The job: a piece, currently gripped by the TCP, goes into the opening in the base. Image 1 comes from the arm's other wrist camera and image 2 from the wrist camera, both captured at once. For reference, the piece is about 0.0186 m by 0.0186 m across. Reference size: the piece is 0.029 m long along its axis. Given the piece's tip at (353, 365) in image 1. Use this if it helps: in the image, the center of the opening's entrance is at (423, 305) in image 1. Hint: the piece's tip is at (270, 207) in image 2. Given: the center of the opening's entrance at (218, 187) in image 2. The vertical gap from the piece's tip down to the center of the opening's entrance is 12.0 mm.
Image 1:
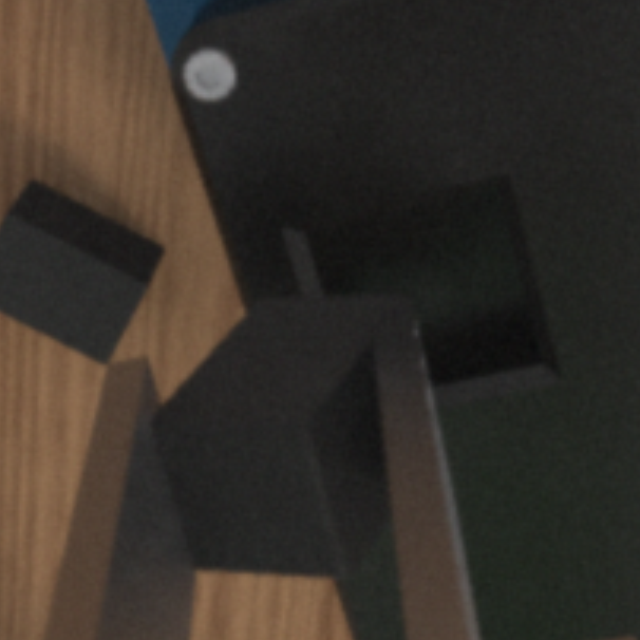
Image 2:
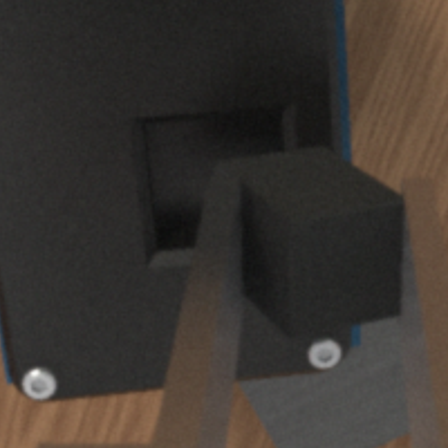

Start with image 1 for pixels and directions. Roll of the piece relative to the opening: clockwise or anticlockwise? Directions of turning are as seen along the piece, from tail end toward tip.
Clockwise

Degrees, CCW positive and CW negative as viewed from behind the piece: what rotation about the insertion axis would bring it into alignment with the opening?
4°

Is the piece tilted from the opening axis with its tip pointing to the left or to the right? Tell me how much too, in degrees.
17° right

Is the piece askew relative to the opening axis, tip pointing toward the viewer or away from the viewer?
Toward

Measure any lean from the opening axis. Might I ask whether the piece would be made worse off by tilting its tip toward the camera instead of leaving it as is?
Yes

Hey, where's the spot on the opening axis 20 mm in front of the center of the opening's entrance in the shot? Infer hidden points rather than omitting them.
(414, 378)

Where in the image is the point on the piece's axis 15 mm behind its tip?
(299, 434)

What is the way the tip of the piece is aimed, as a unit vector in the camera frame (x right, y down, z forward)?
[0.41, -0.49, 0.77]

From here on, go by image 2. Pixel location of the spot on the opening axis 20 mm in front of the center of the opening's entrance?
(224, 234)

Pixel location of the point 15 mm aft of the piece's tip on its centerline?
(309, 238)

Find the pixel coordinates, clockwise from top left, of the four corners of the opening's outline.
(142, 128), (282, 116), (291, 243), (157, 256)

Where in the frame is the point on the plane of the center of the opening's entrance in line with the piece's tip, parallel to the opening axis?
(264, 180)

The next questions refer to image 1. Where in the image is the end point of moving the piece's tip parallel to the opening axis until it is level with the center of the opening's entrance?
(361, 323)

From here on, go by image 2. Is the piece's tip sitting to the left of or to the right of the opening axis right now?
Right

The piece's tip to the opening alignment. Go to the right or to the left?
Left

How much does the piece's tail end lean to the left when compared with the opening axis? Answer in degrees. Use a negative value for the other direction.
-19
